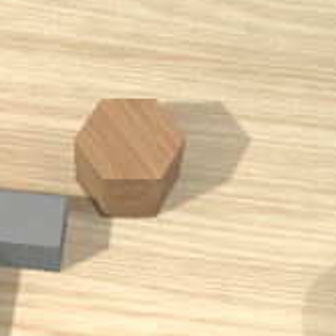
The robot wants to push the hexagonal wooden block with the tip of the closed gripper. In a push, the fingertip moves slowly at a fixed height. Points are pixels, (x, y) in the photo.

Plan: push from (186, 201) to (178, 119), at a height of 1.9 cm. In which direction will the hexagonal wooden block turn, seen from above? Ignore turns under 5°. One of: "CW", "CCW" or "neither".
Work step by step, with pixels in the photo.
In the photo, it goes mostly up.
The center of mass is at (128, 159).
The push's line passes right of the center of mass.
Pushing up, right of the center of mass, turns it counterclockwise.
Answer: CCW
